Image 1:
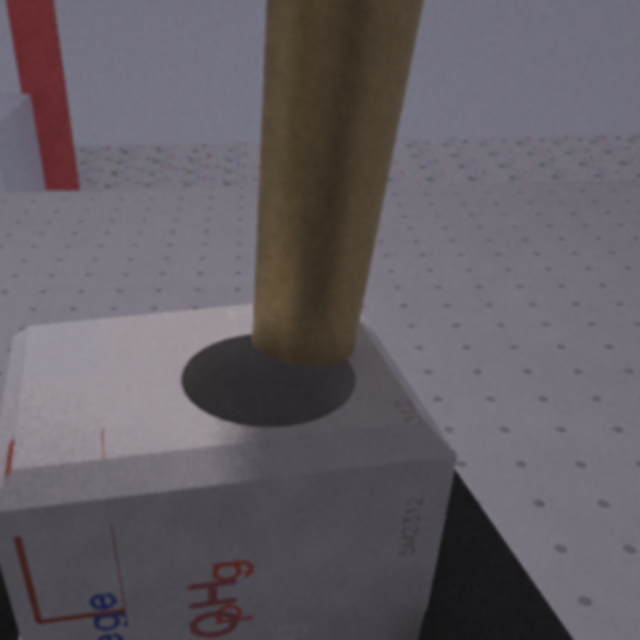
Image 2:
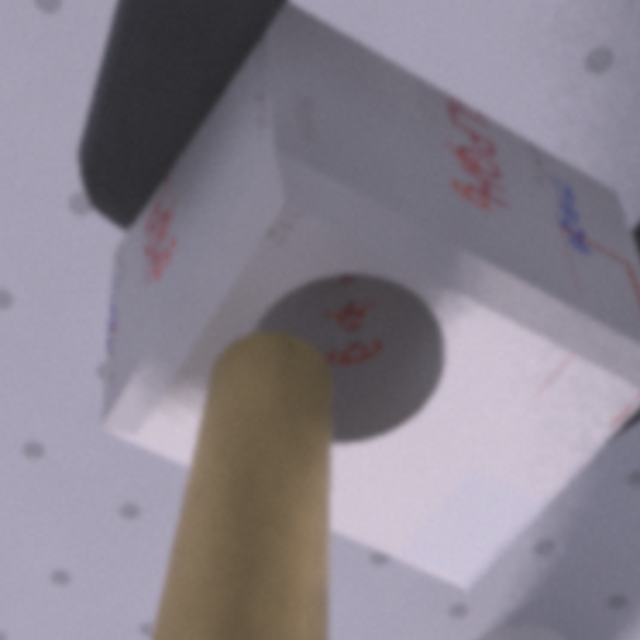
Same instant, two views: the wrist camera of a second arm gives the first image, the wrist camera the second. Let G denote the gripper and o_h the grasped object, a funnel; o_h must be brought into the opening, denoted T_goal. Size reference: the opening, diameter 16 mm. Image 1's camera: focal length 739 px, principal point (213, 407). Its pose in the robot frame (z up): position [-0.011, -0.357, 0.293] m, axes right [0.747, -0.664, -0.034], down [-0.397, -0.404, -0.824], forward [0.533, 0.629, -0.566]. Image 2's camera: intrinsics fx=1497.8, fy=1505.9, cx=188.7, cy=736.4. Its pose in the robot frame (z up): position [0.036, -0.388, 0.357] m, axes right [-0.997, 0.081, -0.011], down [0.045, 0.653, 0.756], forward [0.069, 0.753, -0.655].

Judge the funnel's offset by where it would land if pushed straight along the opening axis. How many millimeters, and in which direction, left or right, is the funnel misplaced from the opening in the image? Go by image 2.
6.0 mm, left
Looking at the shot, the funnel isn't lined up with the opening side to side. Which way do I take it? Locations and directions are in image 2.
Right
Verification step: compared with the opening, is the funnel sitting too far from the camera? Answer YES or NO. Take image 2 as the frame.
YES
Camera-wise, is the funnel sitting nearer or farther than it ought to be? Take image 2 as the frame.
farther
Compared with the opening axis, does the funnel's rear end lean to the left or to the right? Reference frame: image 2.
Left
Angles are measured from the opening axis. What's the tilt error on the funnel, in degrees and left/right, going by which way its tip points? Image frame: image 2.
6° right
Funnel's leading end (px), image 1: (302, 342)
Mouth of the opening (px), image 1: (267, 375)
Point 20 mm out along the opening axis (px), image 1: (269, 155)
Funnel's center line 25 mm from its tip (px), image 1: (337, 58)
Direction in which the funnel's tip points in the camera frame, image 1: [-0.05, 0.85, 0.52]
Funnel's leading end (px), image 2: (271, 384)
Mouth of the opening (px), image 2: (345, 363)
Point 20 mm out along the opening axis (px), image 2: (362, 530)
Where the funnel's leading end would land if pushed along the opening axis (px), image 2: (271, 380)
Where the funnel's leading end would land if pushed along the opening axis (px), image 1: (302, 348)
